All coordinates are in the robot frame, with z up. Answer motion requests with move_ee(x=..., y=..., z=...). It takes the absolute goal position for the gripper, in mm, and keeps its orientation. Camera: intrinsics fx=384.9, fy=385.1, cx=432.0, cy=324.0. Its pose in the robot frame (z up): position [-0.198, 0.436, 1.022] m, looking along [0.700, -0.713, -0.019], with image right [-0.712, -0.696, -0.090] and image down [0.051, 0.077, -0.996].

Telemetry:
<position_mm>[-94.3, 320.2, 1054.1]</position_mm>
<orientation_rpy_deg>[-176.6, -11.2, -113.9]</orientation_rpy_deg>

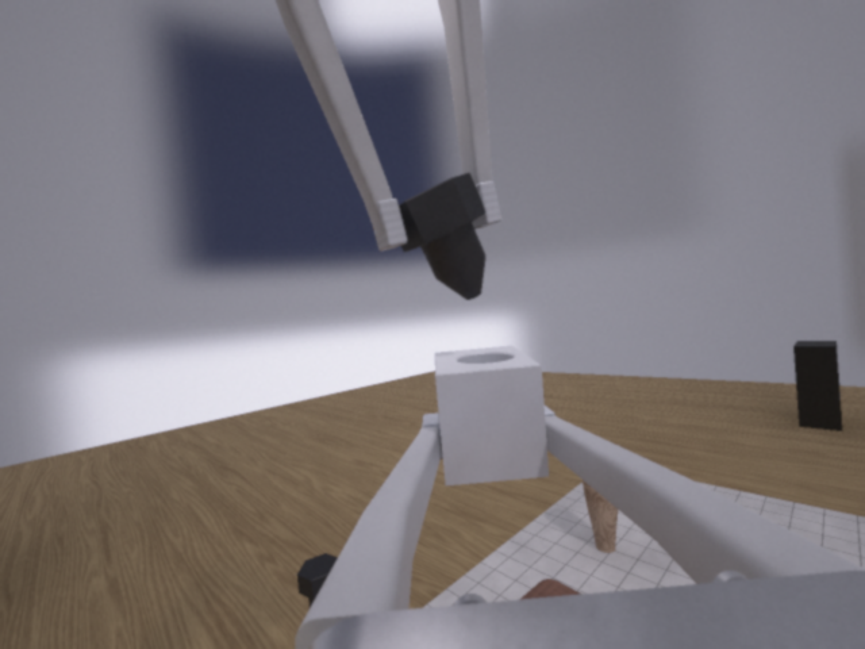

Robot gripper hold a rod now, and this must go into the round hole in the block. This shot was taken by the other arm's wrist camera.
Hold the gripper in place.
move_ee(x=-94.3, y=320.2, z=1054.1)
